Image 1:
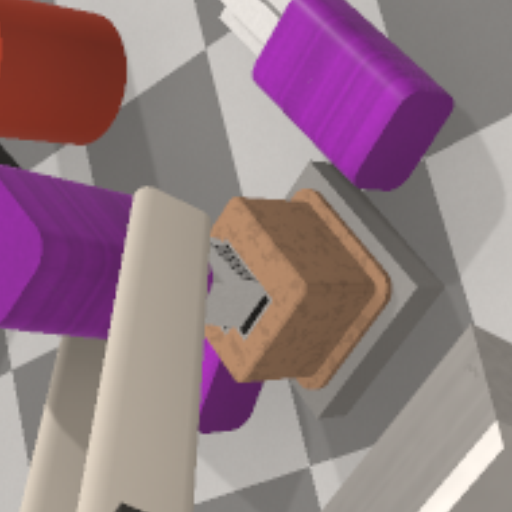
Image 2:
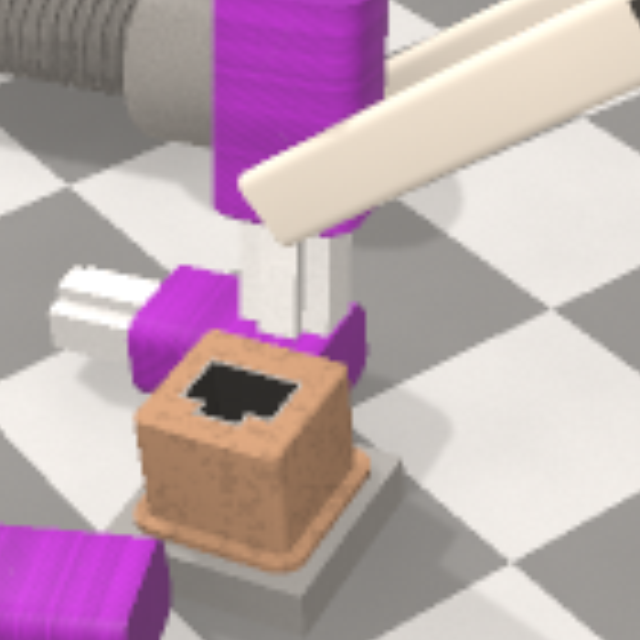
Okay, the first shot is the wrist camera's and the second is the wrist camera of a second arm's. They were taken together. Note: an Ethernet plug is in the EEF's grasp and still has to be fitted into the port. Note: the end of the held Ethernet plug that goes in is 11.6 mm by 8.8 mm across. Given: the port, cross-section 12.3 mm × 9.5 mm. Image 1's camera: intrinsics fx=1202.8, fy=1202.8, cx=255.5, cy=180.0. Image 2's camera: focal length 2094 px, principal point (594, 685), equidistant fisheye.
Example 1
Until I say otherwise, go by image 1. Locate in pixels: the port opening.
(235, 289)

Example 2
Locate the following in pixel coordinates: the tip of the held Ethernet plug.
(230, 283)

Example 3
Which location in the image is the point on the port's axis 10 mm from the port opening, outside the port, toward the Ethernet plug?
(185, 289)

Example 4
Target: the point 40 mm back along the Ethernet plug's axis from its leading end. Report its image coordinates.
(9, 245)

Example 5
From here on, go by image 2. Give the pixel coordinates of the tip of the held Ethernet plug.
(294, 316)

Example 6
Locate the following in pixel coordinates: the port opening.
(241, 390)

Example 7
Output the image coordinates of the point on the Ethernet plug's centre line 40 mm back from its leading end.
(300, 10)

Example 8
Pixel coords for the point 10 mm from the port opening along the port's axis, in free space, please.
(233, 326)

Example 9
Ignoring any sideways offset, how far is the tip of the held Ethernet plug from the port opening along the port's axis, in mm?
9 mm

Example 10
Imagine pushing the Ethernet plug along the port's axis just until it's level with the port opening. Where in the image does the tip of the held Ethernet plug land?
(299, 371)

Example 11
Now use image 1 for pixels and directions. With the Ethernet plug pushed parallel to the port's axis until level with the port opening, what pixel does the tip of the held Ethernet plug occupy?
(273, 283)

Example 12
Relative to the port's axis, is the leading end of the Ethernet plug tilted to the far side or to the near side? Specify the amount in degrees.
Far side, 7 degrees

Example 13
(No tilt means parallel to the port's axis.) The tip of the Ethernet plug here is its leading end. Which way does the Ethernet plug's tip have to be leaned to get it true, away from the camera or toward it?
Toward

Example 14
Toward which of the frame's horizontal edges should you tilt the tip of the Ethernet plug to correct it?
Toward the top edge

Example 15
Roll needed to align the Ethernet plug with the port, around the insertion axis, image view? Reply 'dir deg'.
cw 5

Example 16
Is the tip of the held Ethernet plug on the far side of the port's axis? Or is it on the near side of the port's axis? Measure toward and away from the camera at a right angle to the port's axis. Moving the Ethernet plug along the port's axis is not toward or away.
Near side

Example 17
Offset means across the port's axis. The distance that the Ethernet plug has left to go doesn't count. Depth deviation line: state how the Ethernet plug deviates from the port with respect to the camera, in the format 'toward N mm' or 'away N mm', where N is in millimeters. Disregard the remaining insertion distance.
toward 8 mm

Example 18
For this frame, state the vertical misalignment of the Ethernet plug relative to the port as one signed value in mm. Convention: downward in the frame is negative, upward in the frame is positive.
+1 mm

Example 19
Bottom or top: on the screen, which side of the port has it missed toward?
top
